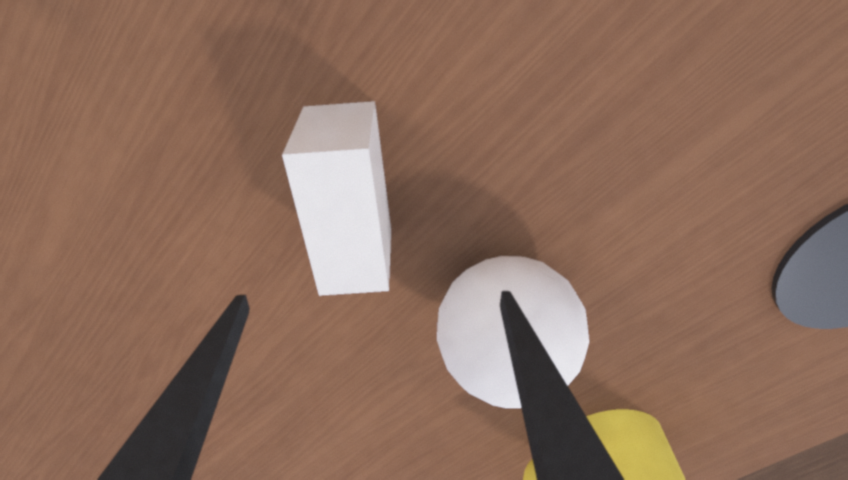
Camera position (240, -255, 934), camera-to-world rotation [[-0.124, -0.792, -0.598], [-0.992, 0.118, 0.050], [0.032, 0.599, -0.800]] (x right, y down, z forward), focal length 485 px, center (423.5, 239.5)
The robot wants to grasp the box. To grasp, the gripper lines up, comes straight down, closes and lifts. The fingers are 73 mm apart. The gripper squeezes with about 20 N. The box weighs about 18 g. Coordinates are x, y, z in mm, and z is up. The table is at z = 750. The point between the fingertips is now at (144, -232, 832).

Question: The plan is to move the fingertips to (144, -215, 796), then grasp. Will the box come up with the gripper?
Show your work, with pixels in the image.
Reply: Open fingertips: (229, 234) and (438, 231)
Their height above the table: 46 mm
Way in: clear.
Between the pads: nothing. They close 5 mm short of it.
Answer: No

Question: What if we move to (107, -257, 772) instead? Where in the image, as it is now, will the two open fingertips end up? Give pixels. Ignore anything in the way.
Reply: (372, 259) and (540, 257)

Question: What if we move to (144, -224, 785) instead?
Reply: (260, 213) and (459, 211)

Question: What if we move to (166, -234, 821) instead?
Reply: (240, 214) and (501, 212)

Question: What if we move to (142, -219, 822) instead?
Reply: (219, 289) and (455, 286)

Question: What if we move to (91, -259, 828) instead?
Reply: (374, 392) and (577, 387)

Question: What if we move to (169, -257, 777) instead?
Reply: (337, 130) and (546, 129)

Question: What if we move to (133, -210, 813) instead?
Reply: (211, 291) and (429, 288)

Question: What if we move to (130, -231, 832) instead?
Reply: (263, 335) and (500, 331)
